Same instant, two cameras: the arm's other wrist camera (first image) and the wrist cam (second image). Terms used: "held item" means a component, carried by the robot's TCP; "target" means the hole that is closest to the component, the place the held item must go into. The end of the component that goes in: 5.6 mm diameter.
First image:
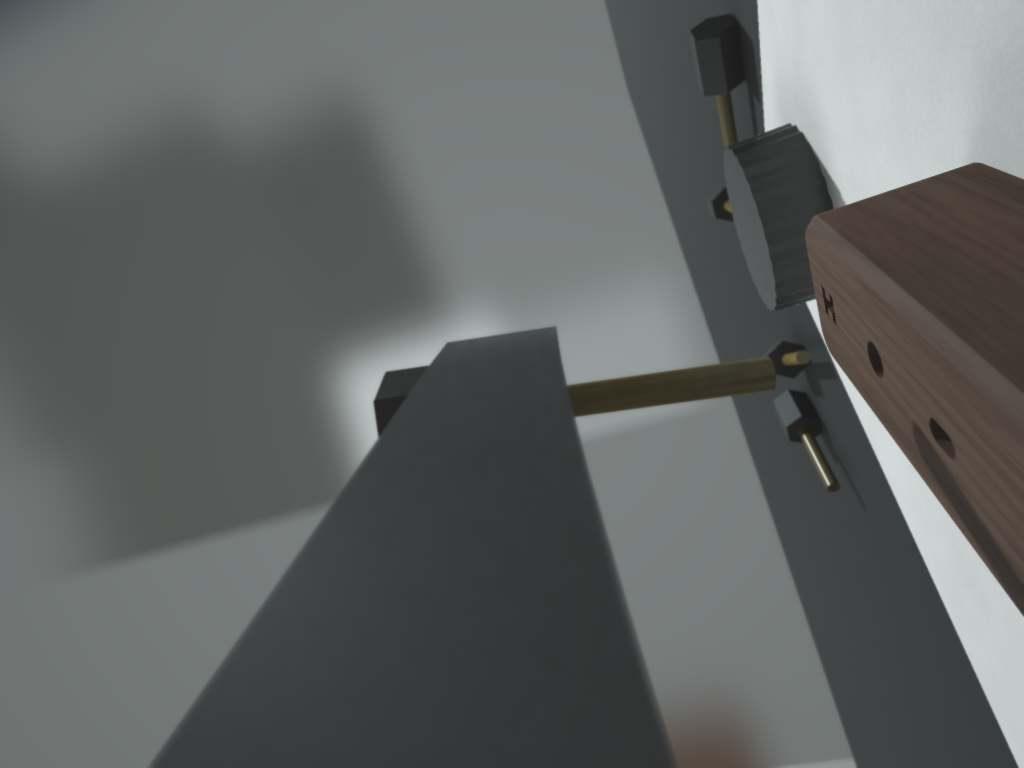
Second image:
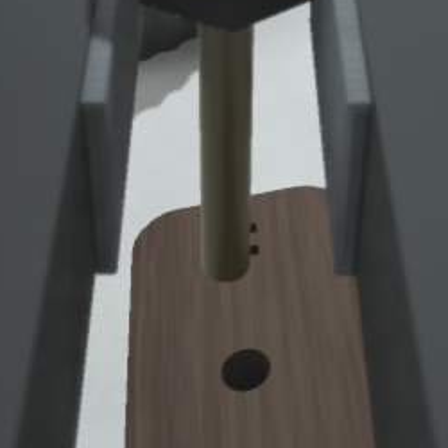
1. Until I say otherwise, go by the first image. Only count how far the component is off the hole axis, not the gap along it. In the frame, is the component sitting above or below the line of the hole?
Above
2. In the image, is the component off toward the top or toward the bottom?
Top
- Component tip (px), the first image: (770, 373)
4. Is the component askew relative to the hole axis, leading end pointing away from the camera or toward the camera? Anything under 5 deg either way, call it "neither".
Away
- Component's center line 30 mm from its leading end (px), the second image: (226, 61)
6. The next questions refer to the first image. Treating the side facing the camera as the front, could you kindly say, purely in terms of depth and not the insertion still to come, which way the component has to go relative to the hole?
Toward the front
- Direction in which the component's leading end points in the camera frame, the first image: [0.99, -0.14, -0.10]
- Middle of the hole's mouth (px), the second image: (245, 369)
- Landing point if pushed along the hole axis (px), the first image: (867, 346)
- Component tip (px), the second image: (225, 262)
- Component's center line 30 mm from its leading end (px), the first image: (587, 398)
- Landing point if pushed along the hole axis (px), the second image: (251, 349)
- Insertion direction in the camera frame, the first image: [0.92, -0.28, -0.26]
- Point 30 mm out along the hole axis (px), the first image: (682, 411)
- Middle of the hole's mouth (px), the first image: (875, 359)
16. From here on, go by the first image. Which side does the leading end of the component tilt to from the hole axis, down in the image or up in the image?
Down
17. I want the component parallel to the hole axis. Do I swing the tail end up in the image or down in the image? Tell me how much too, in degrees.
Down, 8 deg
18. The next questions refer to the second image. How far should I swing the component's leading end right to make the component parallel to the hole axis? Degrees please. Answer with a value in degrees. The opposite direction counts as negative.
+11
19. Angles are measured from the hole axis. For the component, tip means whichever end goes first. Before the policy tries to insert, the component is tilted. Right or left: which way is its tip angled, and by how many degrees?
Left, 11 degrees
